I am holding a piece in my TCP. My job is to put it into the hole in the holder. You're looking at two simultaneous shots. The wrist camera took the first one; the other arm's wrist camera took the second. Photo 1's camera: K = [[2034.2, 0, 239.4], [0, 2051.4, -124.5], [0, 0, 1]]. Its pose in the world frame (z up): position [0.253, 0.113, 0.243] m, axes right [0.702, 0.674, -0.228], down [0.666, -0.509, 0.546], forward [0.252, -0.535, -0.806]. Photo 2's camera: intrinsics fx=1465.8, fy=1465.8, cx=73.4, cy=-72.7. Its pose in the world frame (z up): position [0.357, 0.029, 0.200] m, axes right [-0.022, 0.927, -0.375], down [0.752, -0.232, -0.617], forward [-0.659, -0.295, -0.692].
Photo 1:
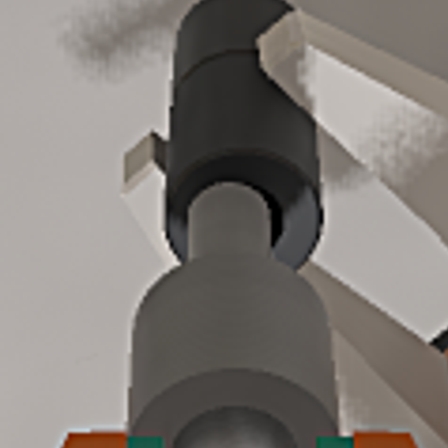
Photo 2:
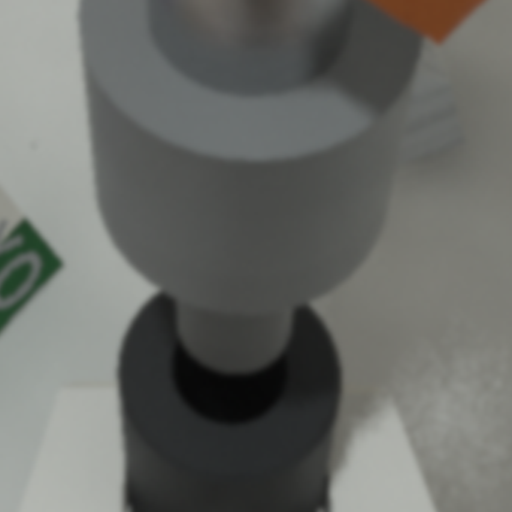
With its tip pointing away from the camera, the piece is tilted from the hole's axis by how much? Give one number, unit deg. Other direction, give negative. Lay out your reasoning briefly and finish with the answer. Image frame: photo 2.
If it were straight, the piece would be seen about 26° from end-on
It's seen about 25° from end-on
Its back end leans 26 - 25 = 1° nearer to the camera, so its tip points further from the camera
Answer: 1
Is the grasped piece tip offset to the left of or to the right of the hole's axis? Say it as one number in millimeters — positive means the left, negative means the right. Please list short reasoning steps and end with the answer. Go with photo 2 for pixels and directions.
Tip at (233, 320), hole at (229, 368)
Gap along the axis ≈ 2.2 mm
Pushed straight in, it lands at (232, 336)
Its miss has a component of 2.1 px to the right
Scale that way ≈ 16.28 px/mm
Offset = 2.1 / 16.28 = 0.1 mm
Answer: -0.1
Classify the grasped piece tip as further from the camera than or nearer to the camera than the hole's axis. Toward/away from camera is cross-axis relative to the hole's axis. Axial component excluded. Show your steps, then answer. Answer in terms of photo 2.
Photo 2: tip at (233, 320), hole at (229, 368)
Photo 1: tip at (228, 216), hole at (243, 221)
Let g be the gap along the axis, d the offset away from photo 2's camera, and s the offset to the right in photo 2
s ≈ 0.1 mm
In photo 2 it looks 2.8 mm out along the axis: 0.42 g + 0.91 d = 2.8
In photo 1 it looks -0.4 mm out along the axis: 0.5 g - 0.67 d - 0.54 s = -0.4
Solving: g = 2.1 mm, d = 2.1 mm
Answer: Further
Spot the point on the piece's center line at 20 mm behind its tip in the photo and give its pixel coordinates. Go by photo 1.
(232, 358)
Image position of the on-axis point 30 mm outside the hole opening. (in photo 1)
(243, 435)
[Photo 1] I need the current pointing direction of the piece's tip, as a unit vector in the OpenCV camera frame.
[-0.02, -0.37, 0.93]
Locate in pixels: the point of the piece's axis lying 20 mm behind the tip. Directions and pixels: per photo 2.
(242, 150)
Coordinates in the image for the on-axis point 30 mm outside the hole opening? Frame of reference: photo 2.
(243, 86)
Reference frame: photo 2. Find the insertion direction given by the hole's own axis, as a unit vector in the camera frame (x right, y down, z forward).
[0.06, 0.66, 0.75]
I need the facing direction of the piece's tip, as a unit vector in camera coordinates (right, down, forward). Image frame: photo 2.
[0.06, 0.64, 0.77]
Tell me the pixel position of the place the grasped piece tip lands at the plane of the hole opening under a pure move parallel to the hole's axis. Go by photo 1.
(228, 203)
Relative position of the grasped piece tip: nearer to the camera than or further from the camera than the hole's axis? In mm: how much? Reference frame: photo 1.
1.7 mm nearer
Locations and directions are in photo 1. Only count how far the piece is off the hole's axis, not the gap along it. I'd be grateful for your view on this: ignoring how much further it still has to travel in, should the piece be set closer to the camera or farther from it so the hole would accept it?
farther
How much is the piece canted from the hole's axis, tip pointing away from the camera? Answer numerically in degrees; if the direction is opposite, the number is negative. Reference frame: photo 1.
-1
